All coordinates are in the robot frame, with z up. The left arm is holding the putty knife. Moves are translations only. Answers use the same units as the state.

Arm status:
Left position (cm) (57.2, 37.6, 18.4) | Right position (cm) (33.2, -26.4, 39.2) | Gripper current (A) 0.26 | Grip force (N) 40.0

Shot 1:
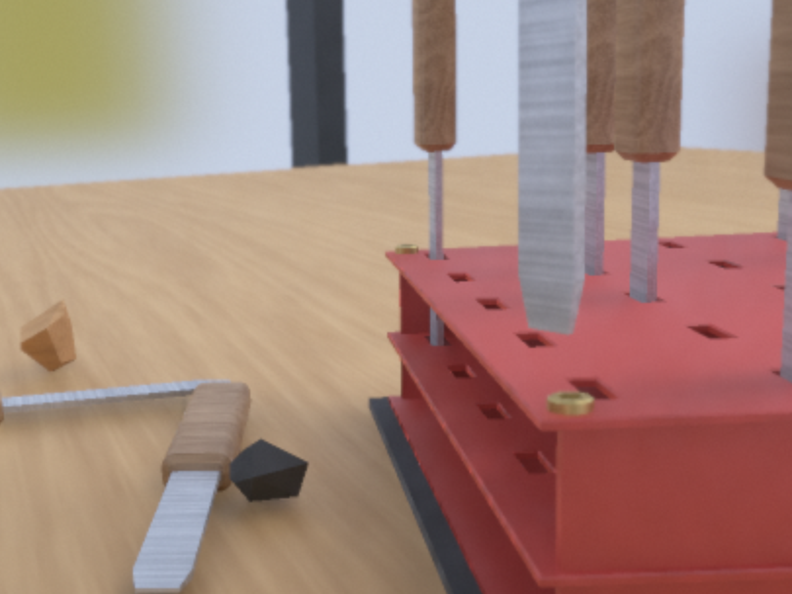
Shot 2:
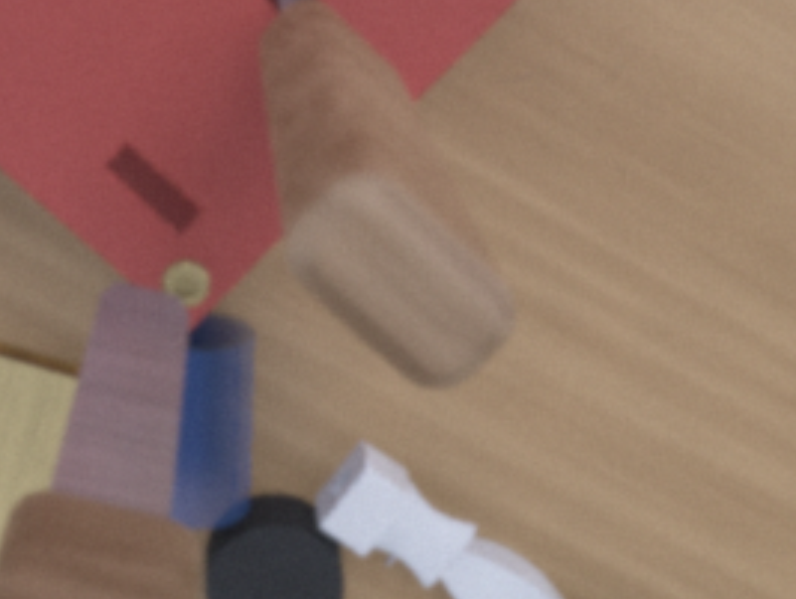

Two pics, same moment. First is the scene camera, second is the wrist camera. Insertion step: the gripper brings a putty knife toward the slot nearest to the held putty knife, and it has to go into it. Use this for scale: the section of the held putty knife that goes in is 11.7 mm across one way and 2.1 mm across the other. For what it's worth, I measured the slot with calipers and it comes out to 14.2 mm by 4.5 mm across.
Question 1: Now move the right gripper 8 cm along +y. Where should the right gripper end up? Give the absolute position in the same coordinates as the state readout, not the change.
(33.2, -18.4, 39.2)
